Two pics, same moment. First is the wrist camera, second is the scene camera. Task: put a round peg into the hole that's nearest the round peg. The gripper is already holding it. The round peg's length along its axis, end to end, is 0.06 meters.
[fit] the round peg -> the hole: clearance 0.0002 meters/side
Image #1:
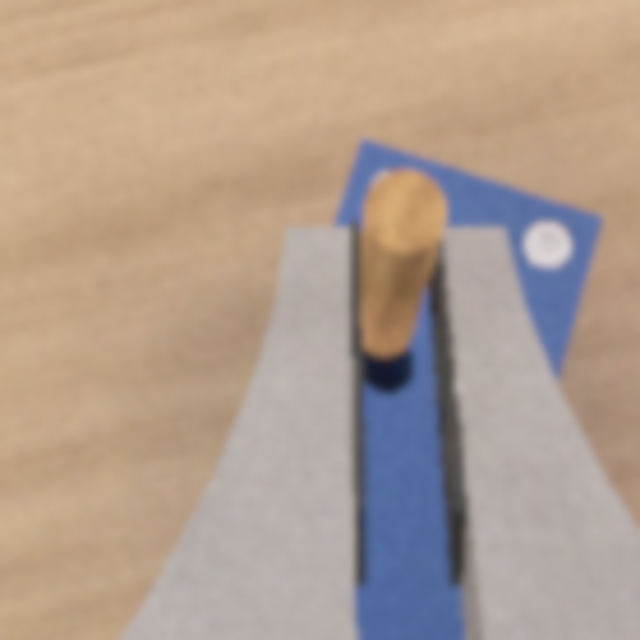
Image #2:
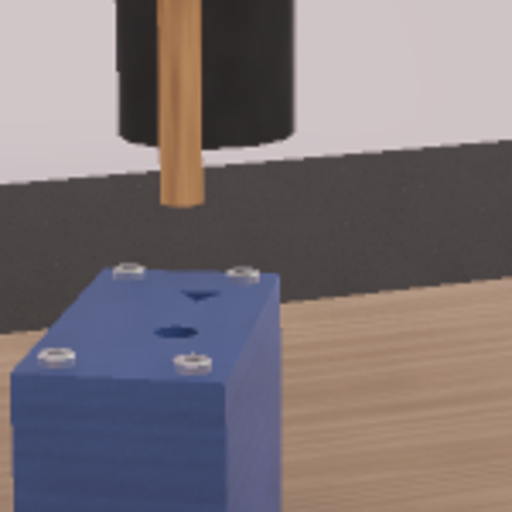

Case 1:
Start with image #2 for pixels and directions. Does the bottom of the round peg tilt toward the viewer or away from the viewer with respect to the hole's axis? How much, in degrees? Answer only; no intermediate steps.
0°

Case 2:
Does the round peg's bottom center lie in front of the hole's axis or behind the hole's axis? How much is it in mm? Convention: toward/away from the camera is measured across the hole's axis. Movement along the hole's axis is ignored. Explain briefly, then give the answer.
Bottom at (181, 202), hole at (175, 332)
Gap along the axis ≈ 20.1 mm
Pushed straight in, it lands at (183, 334)
Its miss has a component of 2.5 px toward the viewer
Scale that way ≈ 1.78 px/mm
Offset = 2.5 / 1.78 = 1.4 mm
Answer: In front, 1.4 mm
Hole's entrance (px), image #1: (387, 365)
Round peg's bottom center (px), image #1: (384, 325)
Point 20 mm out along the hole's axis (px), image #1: (393, 341)
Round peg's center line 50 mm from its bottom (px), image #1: (400, 235)
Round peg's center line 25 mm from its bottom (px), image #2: (179, 32)
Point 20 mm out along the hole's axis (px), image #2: (173, 201)
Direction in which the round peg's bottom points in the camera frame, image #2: [0.03, 0.98, 0.17]
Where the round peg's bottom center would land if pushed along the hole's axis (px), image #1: (379, 351)
